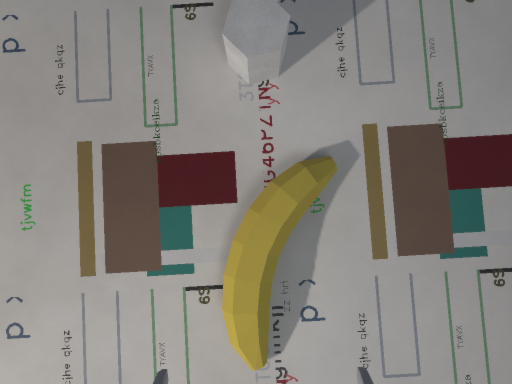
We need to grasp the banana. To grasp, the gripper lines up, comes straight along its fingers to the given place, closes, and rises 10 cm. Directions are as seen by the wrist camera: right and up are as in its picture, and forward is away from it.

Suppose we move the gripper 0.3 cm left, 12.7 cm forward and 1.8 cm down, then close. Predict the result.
It's held firmly, and lifts cleanly.

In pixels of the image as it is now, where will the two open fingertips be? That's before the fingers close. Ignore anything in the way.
(207, 311) and (302, 310)
